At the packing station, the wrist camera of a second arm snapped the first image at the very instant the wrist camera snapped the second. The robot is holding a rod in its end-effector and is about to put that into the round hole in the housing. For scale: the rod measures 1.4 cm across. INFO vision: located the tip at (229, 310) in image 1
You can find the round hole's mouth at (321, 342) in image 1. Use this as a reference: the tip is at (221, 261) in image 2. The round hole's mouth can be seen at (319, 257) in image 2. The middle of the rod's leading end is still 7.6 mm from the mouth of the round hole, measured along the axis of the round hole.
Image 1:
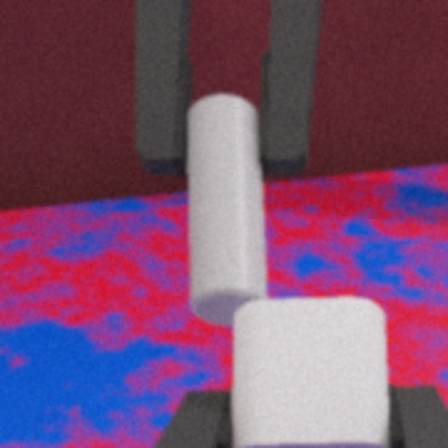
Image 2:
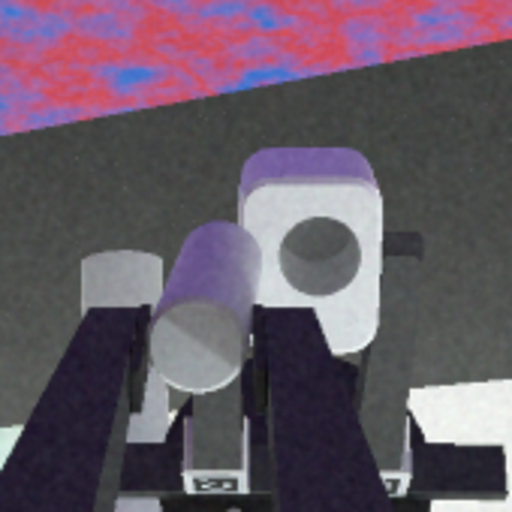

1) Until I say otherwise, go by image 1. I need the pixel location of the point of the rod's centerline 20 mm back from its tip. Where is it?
(226, 215)
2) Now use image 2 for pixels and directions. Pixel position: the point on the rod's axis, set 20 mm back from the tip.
(210, 296)
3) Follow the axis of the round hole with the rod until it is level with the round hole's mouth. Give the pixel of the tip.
(223, 248)
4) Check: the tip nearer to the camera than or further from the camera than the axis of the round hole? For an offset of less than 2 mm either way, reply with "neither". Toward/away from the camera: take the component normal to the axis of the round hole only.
neither
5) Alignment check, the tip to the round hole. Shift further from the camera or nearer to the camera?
further
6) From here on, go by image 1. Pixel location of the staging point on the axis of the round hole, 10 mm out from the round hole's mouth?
(320, 292)
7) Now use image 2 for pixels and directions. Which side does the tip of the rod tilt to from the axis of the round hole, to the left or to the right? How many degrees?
2° right
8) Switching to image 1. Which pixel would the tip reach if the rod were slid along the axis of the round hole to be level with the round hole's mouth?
(229, 348)
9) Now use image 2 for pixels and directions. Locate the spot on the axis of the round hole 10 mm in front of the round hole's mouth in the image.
(322, 274)
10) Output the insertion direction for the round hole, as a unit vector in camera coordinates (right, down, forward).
[0.04, -0.43, 0.90]
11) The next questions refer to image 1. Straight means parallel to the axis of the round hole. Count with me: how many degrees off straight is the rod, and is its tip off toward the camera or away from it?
2 degrees, toward the camera.
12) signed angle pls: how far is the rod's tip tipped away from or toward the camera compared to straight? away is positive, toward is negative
-2°
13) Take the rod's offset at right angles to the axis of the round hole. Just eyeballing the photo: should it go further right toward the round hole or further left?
It should go further right.
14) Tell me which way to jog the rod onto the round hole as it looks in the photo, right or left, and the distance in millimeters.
Right, 16.7 millimeters
